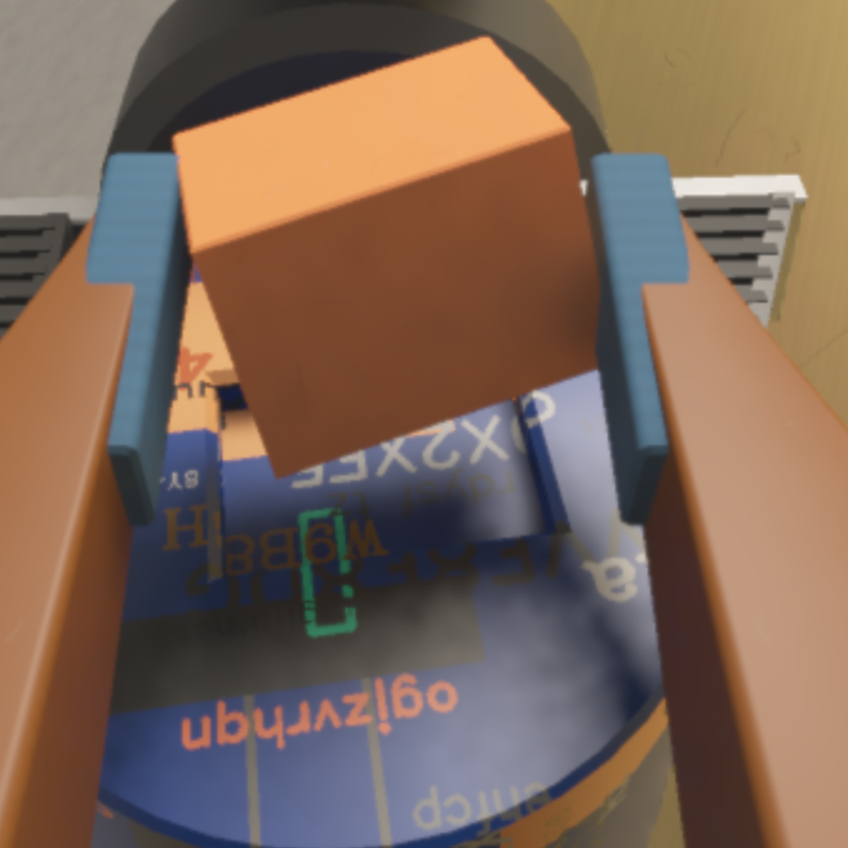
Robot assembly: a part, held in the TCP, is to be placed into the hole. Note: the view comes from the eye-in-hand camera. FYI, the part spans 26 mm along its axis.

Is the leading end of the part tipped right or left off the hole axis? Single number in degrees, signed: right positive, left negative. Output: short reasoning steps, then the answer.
Leading end at (417, 352)
20 mm back along its center line: (369, 184)
If it were straight, that would be at (413, 203)
The difference has a component of 42.0 px left
At about 10.84 px/mm, that's 42.0 / 10.84 = 3.9 mm
Its rear end leans asin(3.9 / 20) = 11° that way, so its leading end points right
Answer: 11

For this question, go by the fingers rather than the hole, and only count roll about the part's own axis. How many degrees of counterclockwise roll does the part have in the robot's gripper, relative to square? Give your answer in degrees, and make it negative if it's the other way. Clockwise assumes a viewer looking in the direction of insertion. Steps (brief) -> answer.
Across its leading end, its midline runs from (260, 405) to (571, 300)
Square in the fingers, that would run from (259, 383) to (580, 320)
So it's rolled about 13° counterclockwise
Answer: 13

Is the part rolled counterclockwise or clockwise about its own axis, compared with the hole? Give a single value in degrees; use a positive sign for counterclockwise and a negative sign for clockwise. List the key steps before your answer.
Across its leading end, its midline runs from (260, 405) to (571, 300)
Matched to the hole, that would run from (259, 393) to (576, 310)
So it's rolled about 7° counterclockwise
Answer: 7

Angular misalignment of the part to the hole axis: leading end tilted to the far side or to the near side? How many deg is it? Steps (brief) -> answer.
If it were straight, the part would be seen about 42° from end-on
It's seen about 54° from end-on
Its rear end leans 54 - 42 = 12° to the far side, so its leading end points to the near side
Answer: Near side, 12 degrees

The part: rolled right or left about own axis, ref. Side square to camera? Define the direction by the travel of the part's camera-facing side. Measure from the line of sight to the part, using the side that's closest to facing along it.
Right

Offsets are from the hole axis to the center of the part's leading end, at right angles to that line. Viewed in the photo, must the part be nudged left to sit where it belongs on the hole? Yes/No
Yes
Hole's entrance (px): (375, 446)
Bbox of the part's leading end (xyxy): [246, 245, 615, 482]
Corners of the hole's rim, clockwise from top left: (214, 378), (507, 341), (557, 524), (220, 570)
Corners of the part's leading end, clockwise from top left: (246, 340), (533, 245), (615, 365), (276, 482)
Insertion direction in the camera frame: [0.04, 0.76, 0.65]
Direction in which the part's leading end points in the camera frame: [0.24, 0.85, 0.47]
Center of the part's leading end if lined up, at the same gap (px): (369, 355)
